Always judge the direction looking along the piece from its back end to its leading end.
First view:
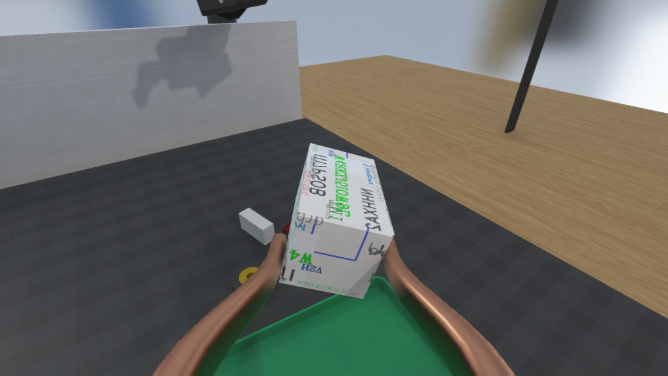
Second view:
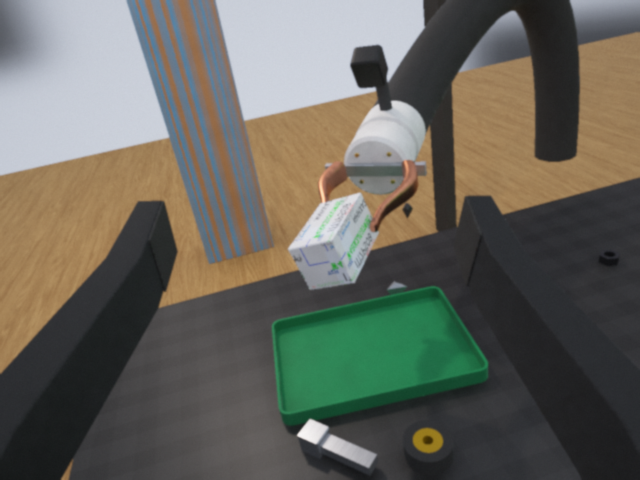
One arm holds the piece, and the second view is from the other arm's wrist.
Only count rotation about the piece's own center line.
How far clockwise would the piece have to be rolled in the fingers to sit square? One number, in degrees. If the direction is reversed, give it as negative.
-16
